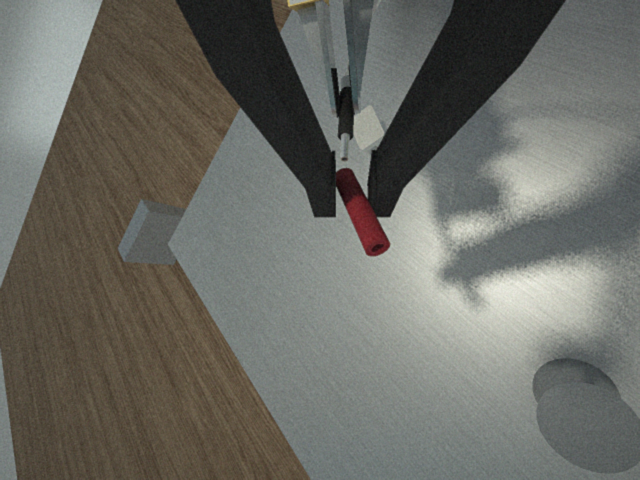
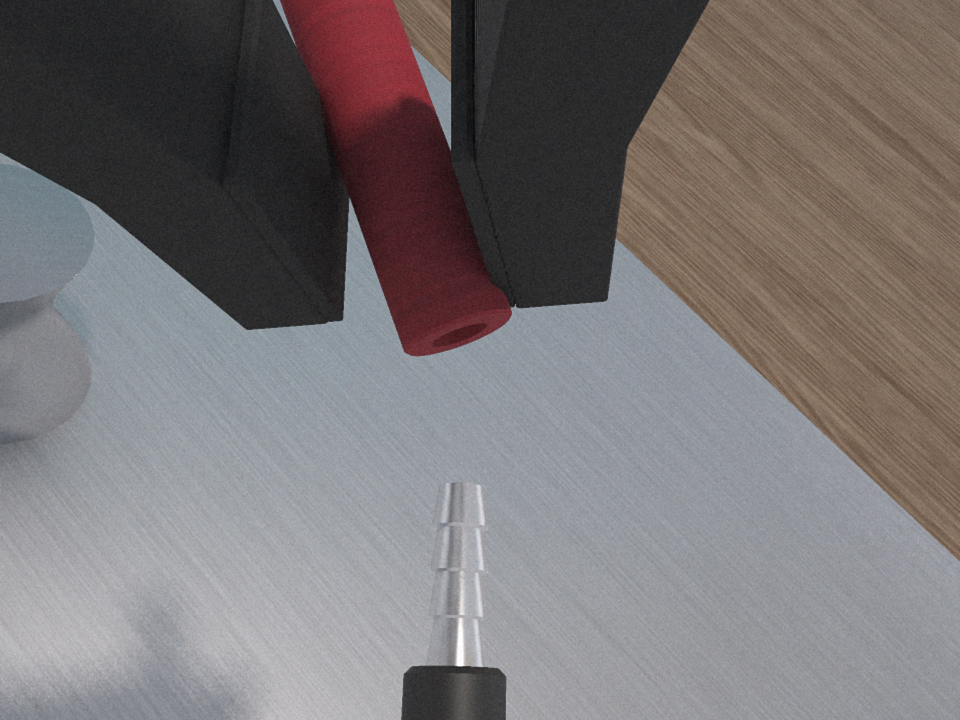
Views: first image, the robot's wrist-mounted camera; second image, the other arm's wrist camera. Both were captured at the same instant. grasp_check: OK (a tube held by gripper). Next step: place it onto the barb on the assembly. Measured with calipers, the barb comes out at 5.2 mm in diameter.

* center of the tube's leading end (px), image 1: (343, 176)
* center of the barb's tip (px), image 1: (344, 159)
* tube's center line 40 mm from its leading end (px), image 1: (371, 233)
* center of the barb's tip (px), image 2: (460, 487)
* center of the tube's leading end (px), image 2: (459, 335)
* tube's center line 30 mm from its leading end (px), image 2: (358, 61)
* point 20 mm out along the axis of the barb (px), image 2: (466, 292)
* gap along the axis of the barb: 14 mm
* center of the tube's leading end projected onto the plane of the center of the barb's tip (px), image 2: (454, 478)
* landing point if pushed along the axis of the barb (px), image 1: (344, 154)
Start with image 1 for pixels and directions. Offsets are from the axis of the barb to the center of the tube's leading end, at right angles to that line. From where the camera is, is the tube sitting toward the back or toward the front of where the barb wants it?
front
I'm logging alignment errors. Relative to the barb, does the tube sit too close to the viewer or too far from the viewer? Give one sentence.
It sits too close to the viewer.
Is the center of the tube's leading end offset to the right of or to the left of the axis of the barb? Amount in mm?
0 mm
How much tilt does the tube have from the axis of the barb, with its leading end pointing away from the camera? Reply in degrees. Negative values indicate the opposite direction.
15
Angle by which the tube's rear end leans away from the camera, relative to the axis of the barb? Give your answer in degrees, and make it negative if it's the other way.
-15
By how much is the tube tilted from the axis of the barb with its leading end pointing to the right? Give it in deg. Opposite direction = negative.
-19
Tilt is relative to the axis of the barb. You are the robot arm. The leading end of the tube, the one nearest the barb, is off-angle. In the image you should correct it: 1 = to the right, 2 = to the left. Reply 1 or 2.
1
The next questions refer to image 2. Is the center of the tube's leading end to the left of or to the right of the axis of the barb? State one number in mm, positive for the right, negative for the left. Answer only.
-1
